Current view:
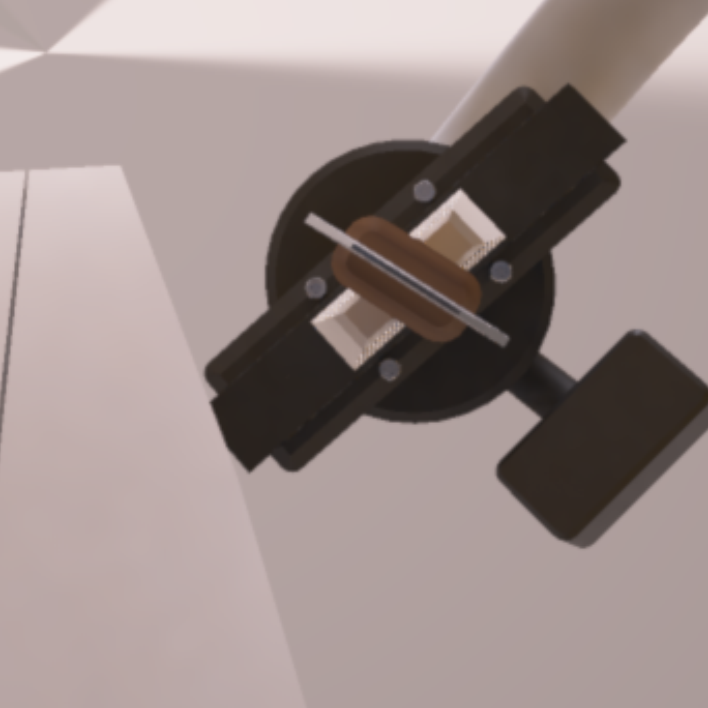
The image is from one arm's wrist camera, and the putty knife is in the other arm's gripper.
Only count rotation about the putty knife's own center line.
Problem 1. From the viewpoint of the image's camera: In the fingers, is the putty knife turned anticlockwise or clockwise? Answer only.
Anticlockwise
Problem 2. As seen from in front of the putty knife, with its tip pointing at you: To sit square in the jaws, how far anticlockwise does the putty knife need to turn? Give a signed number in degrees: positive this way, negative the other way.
-15
